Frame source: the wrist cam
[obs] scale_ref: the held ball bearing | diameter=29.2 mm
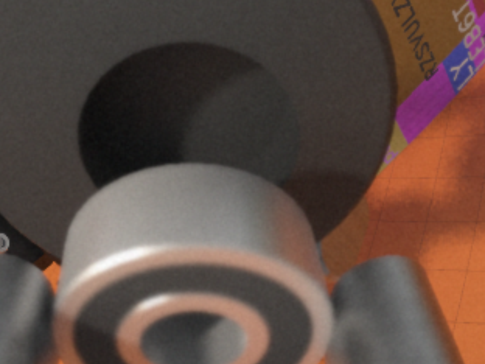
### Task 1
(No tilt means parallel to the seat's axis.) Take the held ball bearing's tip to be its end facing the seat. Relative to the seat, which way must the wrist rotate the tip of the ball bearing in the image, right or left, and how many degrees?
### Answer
Right, 2 degrees
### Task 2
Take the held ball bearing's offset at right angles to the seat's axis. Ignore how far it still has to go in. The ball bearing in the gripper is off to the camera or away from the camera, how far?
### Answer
Away from the camera, 7.5 mm.
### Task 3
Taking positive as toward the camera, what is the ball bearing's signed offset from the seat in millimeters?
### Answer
-7.5 mm
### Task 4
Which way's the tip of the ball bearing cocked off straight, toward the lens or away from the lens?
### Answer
Toward
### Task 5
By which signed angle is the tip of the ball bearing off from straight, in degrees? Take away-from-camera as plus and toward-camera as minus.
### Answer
-3°
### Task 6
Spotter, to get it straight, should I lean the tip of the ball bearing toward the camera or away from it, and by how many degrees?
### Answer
Away from the camera, 3°
